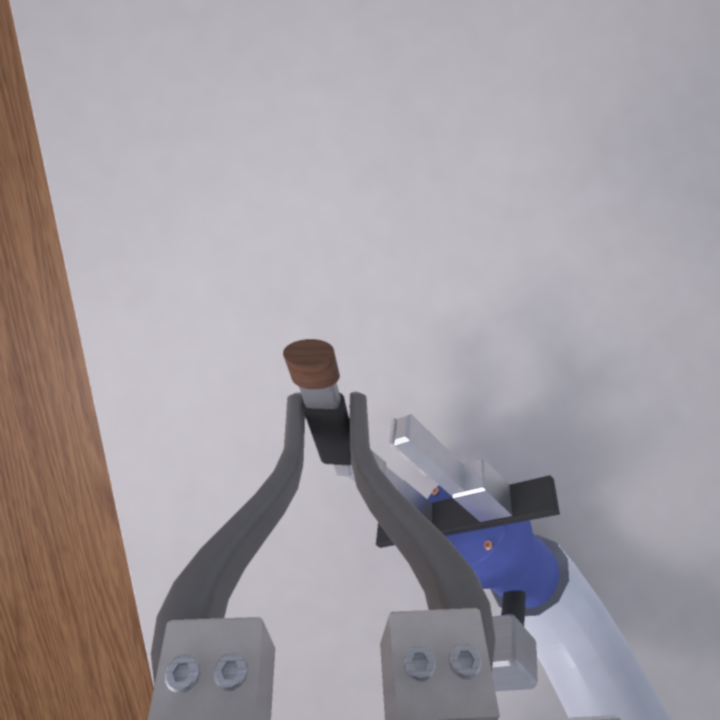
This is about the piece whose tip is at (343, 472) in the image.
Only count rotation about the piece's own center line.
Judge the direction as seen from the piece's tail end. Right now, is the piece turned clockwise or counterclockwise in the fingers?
Clockwise
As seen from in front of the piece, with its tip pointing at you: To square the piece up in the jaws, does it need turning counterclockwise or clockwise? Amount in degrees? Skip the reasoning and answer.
Clockwise, 10°
